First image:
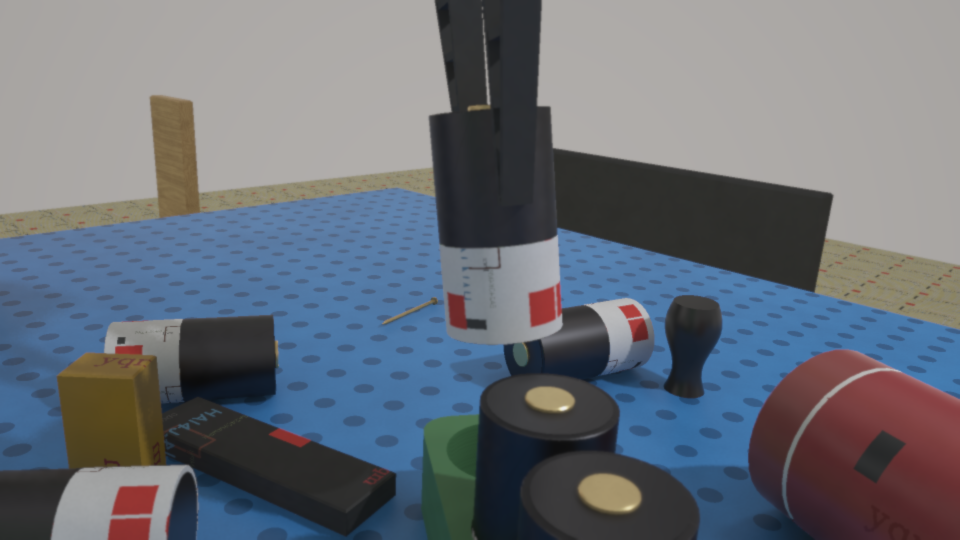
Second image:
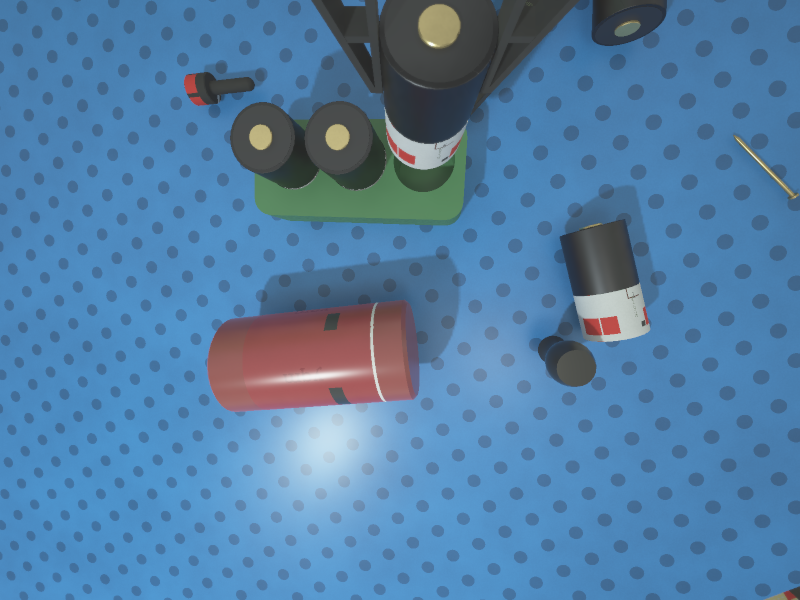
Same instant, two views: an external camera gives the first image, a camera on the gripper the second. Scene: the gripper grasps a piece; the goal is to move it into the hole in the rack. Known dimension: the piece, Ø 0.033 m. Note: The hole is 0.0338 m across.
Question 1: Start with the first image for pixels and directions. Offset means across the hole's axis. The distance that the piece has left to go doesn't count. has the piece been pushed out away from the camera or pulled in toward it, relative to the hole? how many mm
pushed out away from the camera, 2.0 mm
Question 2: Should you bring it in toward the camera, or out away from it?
In toward the camera
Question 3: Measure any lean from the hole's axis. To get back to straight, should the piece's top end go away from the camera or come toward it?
Toward
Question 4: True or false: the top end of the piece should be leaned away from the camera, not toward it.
False
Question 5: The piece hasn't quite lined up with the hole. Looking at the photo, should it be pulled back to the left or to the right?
It should be pulled back to the right.
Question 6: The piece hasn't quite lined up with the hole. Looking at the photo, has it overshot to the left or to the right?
It has overshot to the left.
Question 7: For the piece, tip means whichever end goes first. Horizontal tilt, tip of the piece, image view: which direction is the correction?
Left
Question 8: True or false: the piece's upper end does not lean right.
true
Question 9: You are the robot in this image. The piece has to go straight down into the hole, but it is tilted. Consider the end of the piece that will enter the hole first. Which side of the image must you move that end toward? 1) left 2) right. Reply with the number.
1
